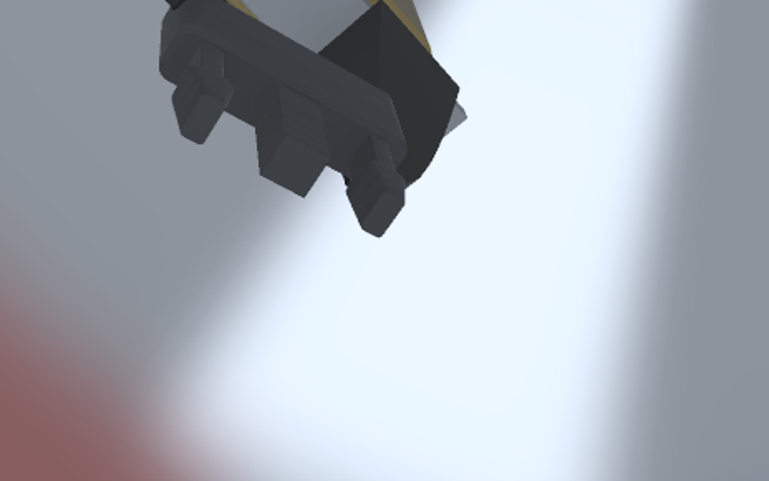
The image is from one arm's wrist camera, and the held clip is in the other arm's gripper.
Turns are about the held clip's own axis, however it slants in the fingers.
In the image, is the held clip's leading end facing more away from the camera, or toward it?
toward
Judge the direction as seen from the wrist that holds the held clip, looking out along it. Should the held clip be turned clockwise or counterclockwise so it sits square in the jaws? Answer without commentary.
counterclockwise
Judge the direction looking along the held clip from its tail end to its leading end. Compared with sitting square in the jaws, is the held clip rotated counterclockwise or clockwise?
clockwise
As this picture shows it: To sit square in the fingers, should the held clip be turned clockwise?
yes
